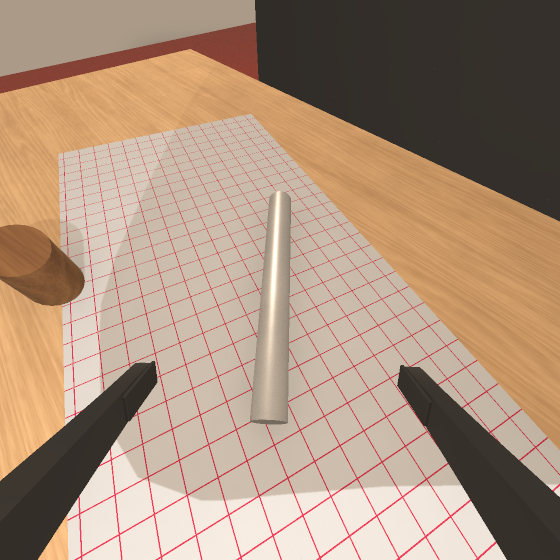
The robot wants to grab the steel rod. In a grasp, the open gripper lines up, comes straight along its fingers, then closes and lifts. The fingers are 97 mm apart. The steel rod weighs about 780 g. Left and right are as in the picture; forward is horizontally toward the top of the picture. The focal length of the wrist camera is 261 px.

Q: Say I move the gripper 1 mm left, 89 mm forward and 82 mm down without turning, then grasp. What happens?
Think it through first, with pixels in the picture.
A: Open fingertips: [219, 291] and [333, 293]
Their height above the table: 11 mm
Way in: clear.
The fingers overlap it by 26 mm from their tips.
Width at the pads: 23 mm
Once gripped, the pads press on it head-on.
Weight: about 780 g
Center of mass: [276, 281]
The pads can hold that.
Answer: It's held firmly, and lifts cleanly.
